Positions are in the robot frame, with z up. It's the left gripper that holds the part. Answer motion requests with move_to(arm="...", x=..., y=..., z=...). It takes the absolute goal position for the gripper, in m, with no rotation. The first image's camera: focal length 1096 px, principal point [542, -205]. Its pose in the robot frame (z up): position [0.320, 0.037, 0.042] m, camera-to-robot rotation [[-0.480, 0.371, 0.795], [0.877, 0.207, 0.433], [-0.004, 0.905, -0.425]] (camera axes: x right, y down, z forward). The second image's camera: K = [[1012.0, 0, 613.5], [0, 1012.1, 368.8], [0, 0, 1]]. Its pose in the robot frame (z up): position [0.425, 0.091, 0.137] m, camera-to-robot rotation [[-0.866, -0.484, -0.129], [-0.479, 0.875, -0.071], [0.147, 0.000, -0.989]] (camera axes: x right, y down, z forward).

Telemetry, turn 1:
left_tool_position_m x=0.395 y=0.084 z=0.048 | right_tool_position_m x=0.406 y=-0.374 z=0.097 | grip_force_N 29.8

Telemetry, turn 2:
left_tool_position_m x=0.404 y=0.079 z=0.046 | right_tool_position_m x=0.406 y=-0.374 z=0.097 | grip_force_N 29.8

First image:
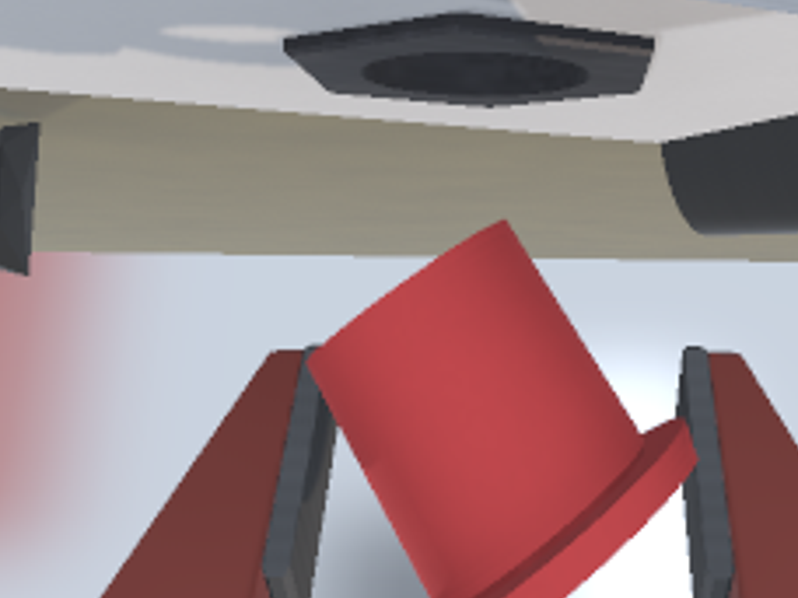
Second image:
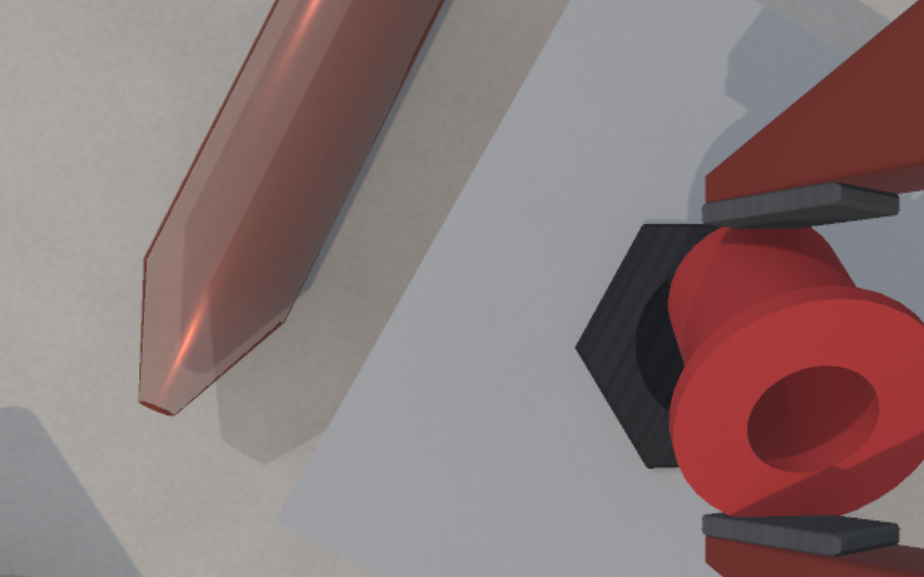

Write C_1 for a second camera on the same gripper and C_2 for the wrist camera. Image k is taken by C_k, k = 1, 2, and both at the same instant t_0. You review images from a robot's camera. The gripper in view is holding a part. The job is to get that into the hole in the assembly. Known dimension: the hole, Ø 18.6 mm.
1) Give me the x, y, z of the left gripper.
x=0.404 y=0.079 z=0.046
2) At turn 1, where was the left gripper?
x=0.395 y=0.084 z=0.048
